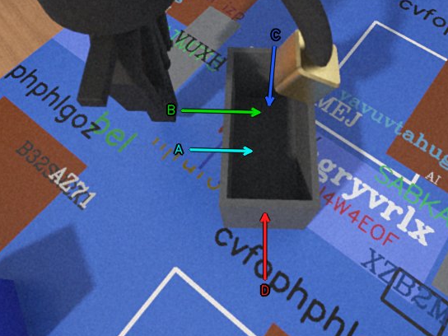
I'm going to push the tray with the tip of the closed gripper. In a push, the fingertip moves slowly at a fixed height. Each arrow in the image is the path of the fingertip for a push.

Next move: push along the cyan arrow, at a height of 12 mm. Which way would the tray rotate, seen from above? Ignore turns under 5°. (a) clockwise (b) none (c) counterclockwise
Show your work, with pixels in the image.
The push goes from (190, 149) to (251, 151).
In the image, it goes mostly right.
The center of mass is at (266, 142). Projected to the push's height, it's at (265, 149).
The push's line passes through the center of mass.
Pushing right, through the center of mass, slides it with almost no turn.
Answer: b
